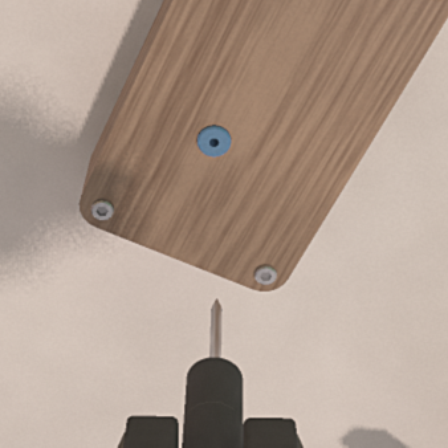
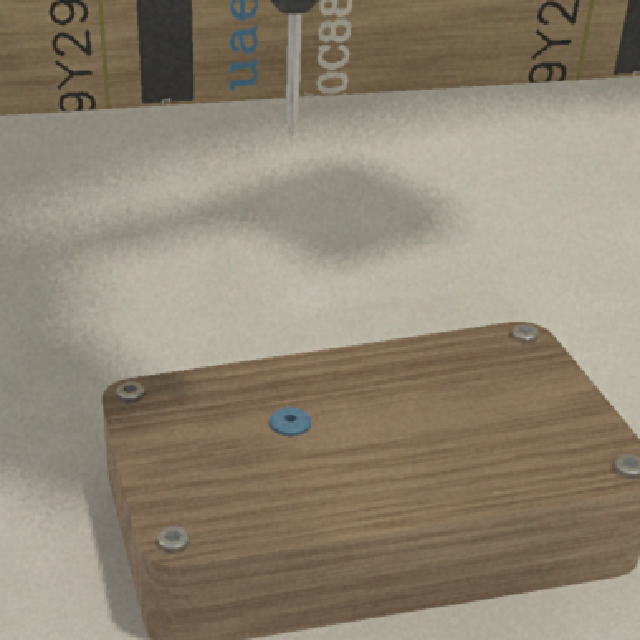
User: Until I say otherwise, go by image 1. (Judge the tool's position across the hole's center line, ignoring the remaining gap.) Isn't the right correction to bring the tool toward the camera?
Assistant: Yes
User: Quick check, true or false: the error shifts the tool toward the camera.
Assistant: False
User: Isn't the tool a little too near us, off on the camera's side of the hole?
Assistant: No
